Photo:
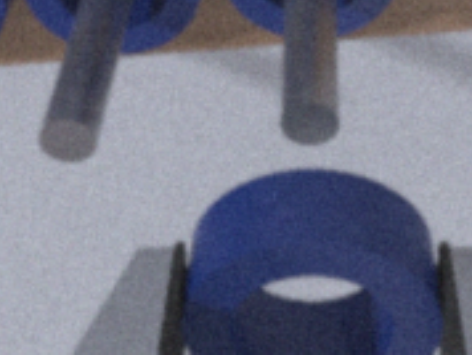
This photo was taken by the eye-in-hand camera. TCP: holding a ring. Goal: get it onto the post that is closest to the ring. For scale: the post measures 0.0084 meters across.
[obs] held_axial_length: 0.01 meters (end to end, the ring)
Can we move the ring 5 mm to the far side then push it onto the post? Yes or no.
No. That move goes the wrong way. Shift the ring 5 mm to the near side. Then guide it straight on.
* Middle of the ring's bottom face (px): (311, 251)
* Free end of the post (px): (309, 124)
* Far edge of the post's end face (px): (309, 145)
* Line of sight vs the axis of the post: 48°
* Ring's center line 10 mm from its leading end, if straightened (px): (311, 328)
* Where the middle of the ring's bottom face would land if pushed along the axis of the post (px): (312, 148)
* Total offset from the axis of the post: 5 mm
